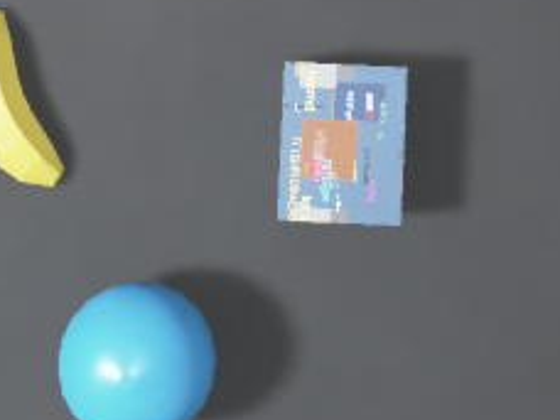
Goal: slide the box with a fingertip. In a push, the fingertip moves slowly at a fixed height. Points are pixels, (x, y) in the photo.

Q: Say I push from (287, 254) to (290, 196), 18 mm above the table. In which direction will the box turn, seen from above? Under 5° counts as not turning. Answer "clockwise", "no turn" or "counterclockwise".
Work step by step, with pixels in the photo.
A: In the photo, it goes mostly up.
The center of mass is at (341, 140).
The push's line passes left of the center of mass.
Pushing up, left of the center of mass, turns it clockwise.
Answer: clockwise
